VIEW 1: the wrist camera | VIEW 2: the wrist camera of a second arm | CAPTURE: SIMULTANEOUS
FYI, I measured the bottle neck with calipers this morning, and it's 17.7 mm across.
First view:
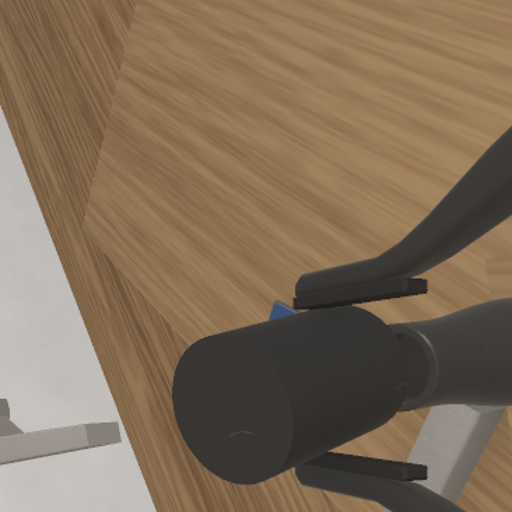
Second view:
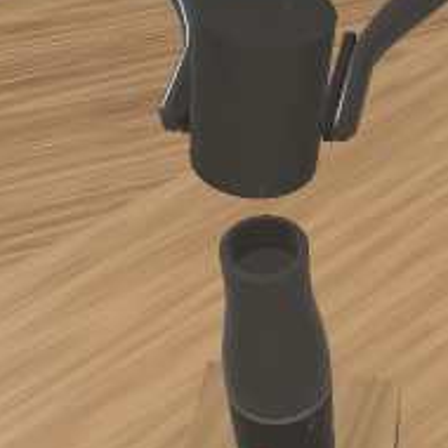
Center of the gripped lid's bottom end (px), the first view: (343, 369)
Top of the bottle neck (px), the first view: (394, 368)
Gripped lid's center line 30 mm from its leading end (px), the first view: (231, 408)
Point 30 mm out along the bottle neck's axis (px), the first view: (283, 384)
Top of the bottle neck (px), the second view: (263, 246)
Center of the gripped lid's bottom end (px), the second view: (253, 158)
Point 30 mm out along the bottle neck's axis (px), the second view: (250, 132)
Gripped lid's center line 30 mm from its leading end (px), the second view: (265, 14)
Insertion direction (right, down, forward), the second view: [0.00, 0.66, 0.75]
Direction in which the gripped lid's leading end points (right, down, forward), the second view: [-0.13, 0.73, 0.67]
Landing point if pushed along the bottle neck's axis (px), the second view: (261, 229)
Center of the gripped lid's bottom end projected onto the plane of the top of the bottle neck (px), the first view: (414, 359)

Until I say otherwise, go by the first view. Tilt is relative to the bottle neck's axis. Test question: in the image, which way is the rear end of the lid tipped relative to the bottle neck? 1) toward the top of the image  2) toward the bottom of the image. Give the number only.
2

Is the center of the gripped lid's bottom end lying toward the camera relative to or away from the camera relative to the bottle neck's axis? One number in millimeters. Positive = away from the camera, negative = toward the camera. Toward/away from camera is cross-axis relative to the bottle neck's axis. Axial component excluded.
-4.4

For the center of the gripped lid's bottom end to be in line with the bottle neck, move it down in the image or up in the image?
Down

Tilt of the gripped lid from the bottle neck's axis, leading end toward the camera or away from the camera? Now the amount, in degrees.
Away, 7°

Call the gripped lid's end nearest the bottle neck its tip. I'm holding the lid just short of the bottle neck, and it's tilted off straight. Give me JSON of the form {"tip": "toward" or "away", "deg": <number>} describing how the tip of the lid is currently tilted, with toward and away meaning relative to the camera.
{"tip": "away", "deg": 7}

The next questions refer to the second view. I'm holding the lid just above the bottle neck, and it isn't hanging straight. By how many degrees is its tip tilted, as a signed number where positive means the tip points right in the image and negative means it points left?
-9°

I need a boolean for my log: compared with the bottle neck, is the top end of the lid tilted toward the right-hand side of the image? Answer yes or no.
yes
